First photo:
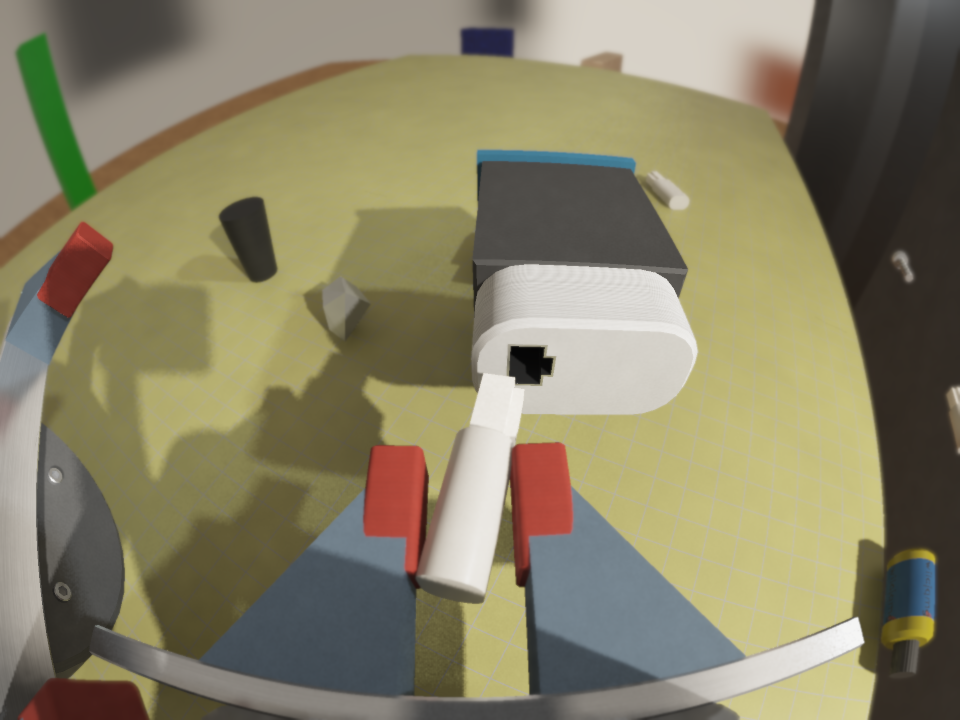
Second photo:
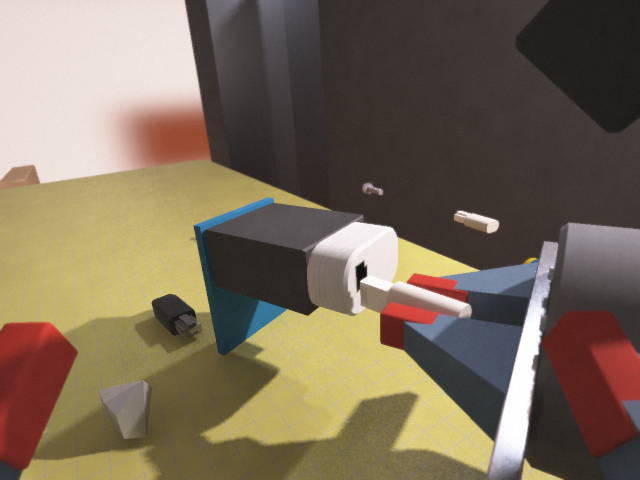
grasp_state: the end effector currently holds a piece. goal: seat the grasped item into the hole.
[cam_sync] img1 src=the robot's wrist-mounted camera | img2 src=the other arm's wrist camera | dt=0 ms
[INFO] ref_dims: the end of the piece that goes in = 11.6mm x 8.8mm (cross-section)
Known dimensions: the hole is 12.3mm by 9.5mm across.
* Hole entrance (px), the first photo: [525, 365]
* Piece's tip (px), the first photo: [498, 391]
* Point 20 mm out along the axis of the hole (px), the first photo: [528, 442]
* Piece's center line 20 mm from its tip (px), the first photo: [480, 471]
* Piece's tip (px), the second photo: [364, 290]
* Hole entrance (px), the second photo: [360, 276]
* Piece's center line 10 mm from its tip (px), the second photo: [383, 297]
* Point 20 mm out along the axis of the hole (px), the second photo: [402, 286]
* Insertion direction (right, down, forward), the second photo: [-0.82, -0.15, 0.55]
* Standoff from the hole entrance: 5.3 mm
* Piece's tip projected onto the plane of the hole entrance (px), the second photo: [353, 287]
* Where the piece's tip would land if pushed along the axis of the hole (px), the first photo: [499, 373]

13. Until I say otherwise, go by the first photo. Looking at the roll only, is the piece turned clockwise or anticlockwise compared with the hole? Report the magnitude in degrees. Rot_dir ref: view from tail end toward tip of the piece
0°

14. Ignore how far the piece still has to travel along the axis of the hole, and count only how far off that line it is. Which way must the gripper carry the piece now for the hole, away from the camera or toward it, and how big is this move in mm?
Toward the camera, 2.5 mm.

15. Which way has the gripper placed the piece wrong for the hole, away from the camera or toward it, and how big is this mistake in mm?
Away from the camera, 2.5 mm.

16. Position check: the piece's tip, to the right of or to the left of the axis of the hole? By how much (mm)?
6.0 mm left

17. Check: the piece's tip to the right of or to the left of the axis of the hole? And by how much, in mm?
6.0 mm left

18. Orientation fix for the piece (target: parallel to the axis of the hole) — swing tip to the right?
No

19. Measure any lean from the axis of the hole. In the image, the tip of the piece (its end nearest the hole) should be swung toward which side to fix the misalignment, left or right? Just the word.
left

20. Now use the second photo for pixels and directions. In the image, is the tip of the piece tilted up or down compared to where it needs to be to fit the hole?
up

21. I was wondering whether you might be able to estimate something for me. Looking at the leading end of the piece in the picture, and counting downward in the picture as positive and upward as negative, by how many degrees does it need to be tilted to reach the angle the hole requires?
+5°
